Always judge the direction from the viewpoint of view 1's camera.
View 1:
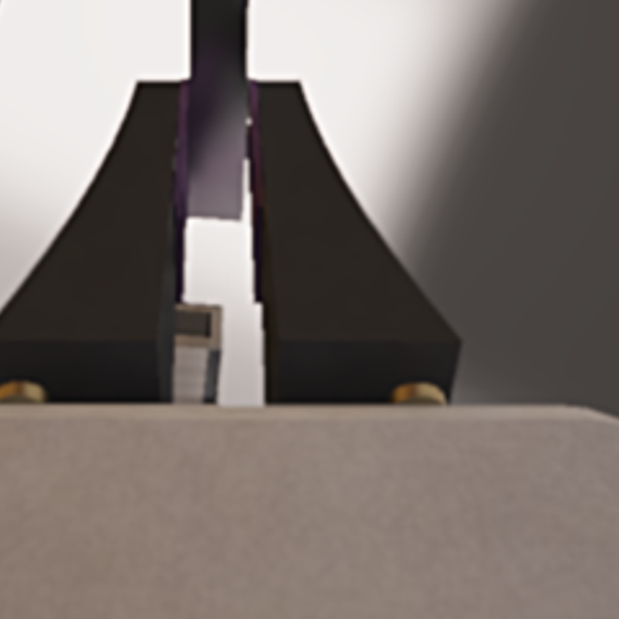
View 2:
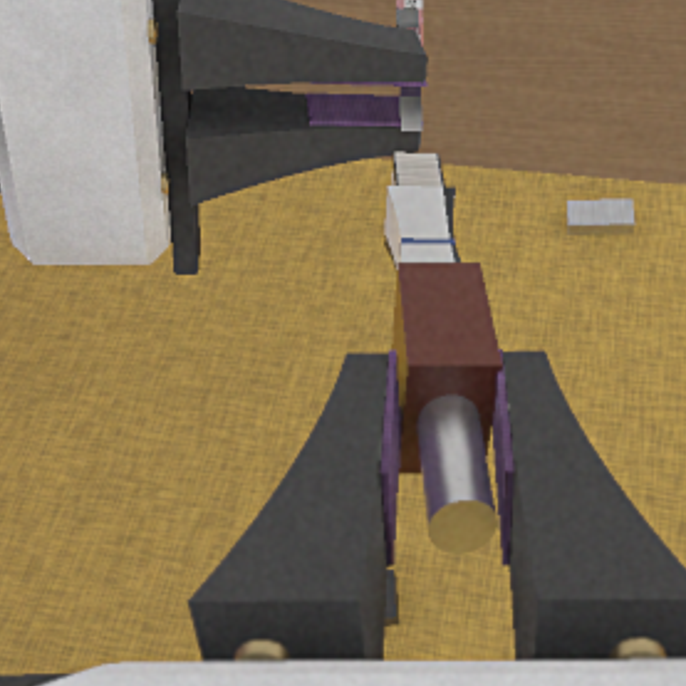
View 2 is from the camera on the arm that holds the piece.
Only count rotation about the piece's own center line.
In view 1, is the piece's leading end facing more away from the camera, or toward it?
Toward

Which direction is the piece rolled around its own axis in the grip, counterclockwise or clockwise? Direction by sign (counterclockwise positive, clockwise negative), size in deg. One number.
6
